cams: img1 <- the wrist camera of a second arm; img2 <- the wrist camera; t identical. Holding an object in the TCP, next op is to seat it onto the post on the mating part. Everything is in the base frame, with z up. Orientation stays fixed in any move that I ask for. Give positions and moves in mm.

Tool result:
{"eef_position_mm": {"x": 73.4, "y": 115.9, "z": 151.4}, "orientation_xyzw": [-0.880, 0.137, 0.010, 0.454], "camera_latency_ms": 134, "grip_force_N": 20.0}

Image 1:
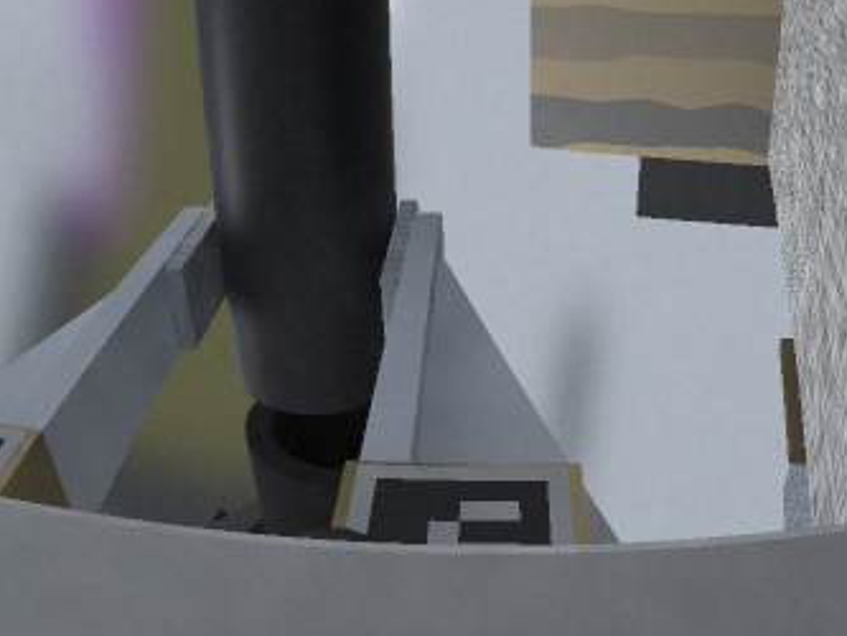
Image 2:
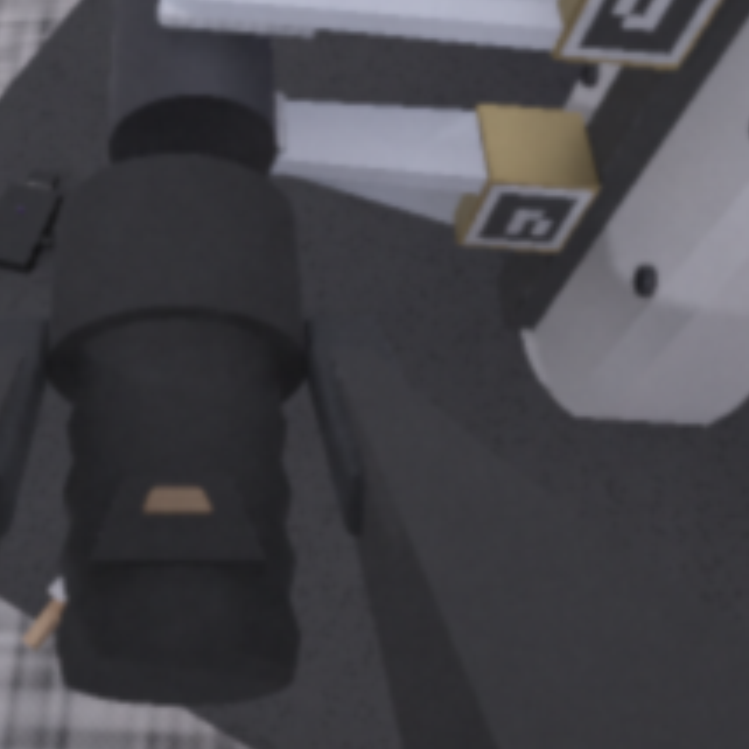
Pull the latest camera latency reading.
134 ms

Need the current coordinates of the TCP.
{"x": 73.4, "y": 115.9, "z": 151.4}
